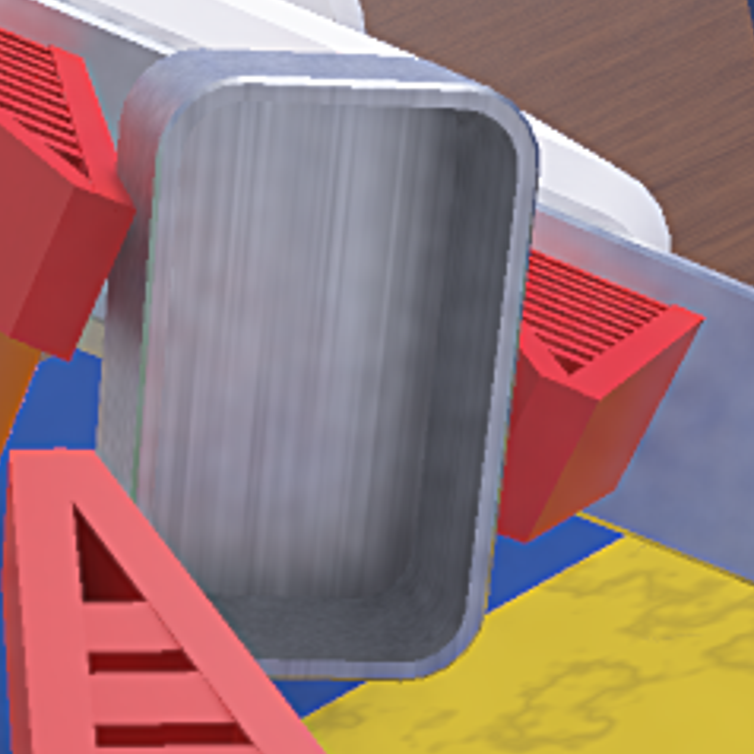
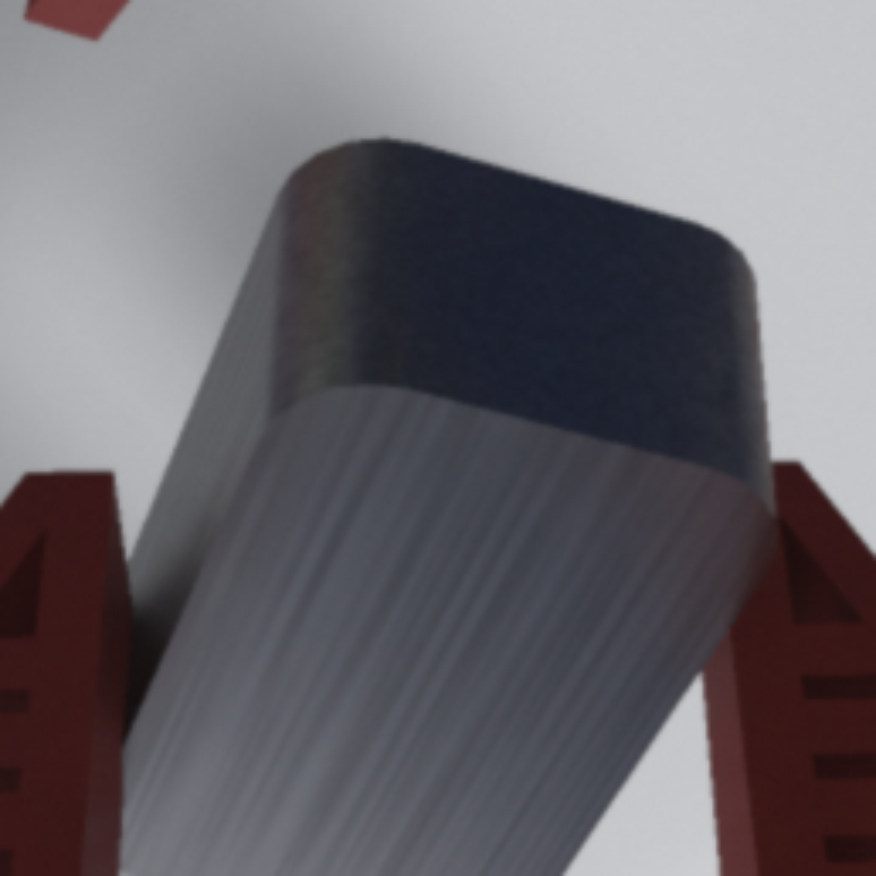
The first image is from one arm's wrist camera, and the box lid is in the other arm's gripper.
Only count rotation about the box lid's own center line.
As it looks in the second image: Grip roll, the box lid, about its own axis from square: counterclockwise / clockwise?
clockwise
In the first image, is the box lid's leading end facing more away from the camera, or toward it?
toward
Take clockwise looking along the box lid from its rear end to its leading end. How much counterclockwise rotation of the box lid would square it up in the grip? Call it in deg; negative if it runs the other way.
19.8
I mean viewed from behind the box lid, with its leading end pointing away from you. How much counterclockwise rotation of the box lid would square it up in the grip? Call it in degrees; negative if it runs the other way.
19.8
